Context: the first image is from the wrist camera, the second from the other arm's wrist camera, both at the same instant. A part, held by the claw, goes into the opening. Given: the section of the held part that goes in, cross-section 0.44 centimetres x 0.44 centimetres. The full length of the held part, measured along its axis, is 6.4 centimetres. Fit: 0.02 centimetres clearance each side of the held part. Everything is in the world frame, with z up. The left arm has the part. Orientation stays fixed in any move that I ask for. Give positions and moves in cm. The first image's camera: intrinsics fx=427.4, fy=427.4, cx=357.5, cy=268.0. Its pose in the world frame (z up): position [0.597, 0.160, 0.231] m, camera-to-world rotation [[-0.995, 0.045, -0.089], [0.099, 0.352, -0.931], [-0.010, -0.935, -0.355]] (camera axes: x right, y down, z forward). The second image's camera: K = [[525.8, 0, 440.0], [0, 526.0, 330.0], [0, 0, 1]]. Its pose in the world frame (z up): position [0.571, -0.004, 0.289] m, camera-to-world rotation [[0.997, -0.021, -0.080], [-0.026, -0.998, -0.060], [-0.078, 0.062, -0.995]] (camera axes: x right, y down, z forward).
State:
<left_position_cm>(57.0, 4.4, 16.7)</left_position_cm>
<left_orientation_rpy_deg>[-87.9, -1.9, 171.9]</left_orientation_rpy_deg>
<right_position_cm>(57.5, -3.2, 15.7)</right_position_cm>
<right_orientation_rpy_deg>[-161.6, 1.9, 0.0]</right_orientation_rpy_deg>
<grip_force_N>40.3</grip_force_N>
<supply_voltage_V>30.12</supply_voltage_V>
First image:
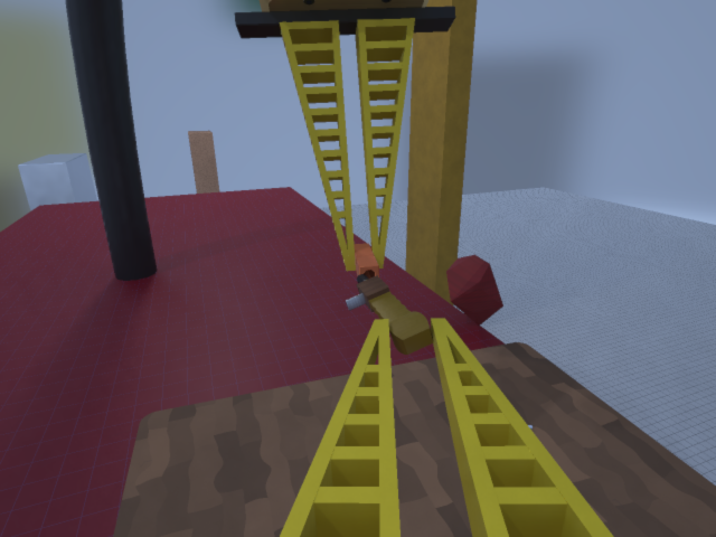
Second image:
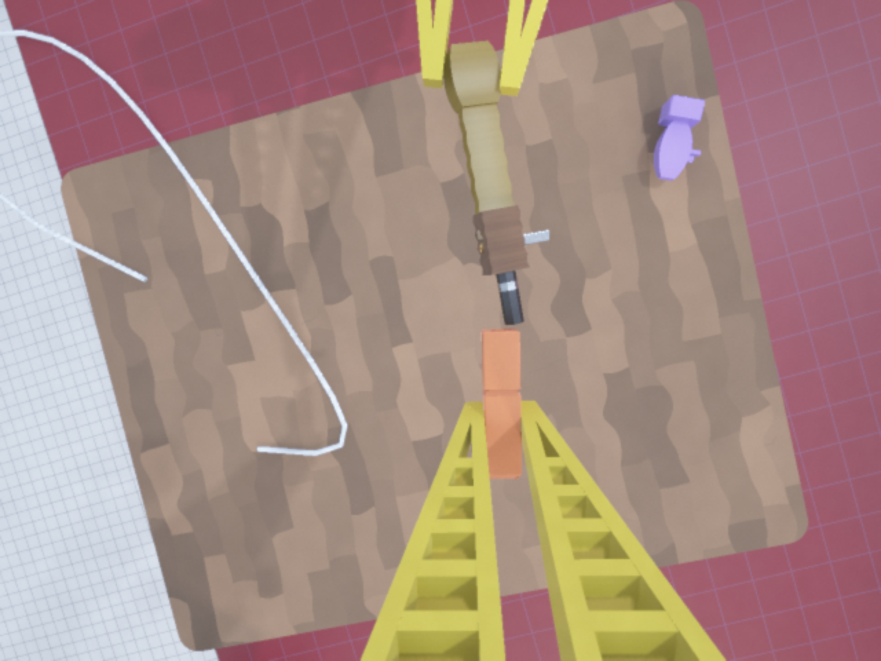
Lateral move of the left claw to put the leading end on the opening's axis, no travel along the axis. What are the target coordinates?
(56.6, 4.4, 16.8)
